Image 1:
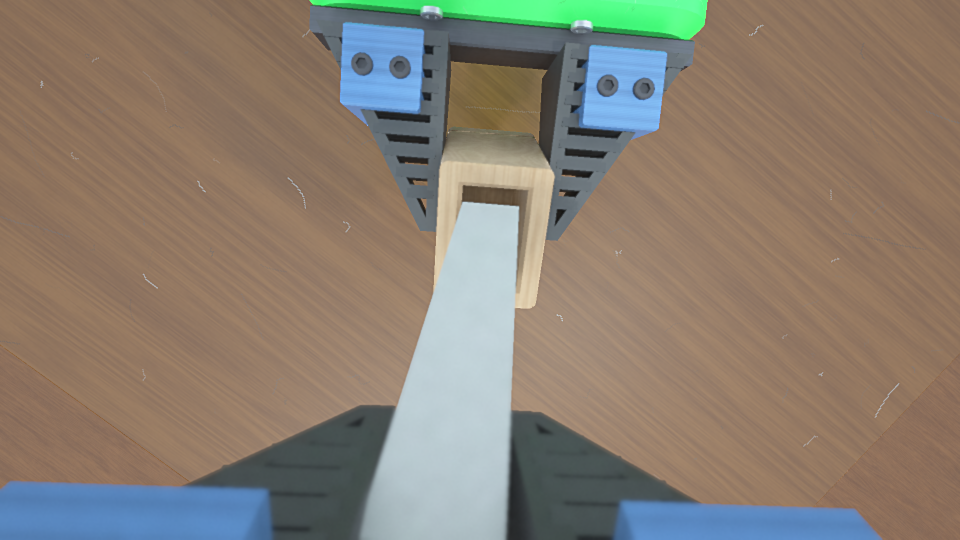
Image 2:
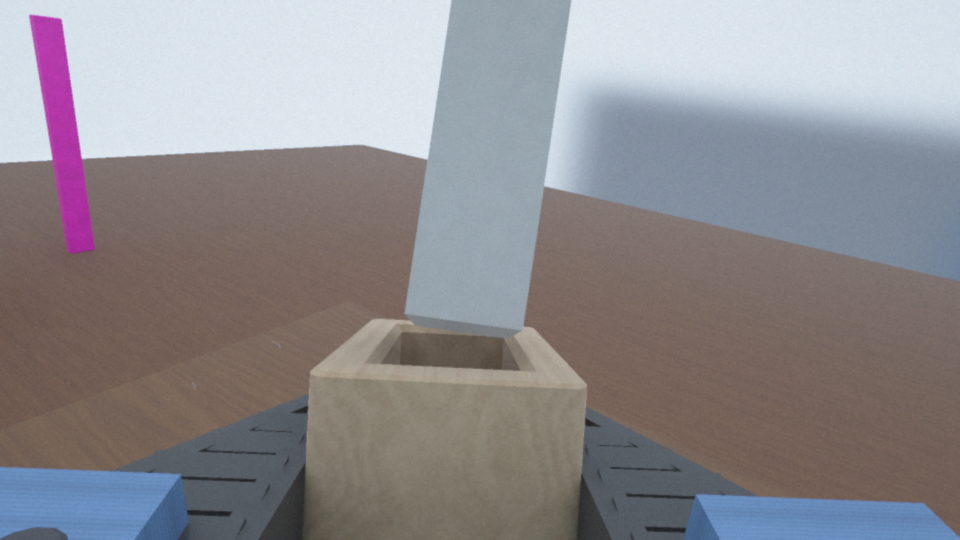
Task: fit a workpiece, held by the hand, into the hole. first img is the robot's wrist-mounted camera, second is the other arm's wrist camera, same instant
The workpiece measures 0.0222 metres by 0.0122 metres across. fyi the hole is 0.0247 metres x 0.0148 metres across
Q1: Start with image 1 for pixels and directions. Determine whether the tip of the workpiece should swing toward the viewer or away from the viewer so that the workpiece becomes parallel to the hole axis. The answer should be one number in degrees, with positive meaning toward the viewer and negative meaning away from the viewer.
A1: -1.3

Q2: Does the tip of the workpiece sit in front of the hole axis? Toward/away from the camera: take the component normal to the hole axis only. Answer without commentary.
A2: no

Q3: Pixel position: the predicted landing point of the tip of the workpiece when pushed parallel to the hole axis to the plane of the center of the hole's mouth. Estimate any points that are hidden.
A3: (487,244)

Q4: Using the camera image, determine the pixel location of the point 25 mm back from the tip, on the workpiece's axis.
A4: (478,304)

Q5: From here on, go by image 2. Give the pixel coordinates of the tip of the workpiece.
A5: (459,322)

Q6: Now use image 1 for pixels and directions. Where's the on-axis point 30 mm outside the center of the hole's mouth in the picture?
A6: (495,303)

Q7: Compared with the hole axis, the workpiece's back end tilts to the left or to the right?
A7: left

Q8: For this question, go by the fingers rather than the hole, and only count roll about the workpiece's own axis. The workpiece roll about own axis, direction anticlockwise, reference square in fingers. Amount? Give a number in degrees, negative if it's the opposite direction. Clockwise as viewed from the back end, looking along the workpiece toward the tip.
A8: 0.4

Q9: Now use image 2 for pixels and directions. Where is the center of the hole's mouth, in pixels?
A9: (452,342)

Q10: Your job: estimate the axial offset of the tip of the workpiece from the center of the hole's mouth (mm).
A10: 2

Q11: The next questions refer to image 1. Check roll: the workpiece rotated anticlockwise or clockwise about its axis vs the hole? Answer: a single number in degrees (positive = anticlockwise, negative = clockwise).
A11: 1.4

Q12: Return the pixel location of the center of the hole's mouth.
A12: (490,240)

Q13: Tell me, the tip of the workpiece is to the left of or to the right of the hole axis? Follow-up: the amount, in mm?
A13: 1 mm left

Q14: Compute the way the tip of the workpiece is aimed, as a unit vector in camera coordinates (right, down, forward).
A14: [0.08, -0.46, 0.89]

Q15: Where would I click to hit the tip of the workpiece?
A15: (487,248)

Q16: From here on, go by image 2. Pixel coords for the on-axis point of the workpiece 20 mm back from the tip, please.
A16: (482,162)

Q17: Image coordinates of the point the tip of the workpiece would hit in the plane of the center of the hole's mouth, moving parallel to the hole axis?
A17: (457,341)

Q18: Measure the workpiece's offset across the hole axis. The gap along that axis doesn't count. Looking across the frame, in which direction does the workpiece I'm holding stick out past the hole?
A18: To the right.
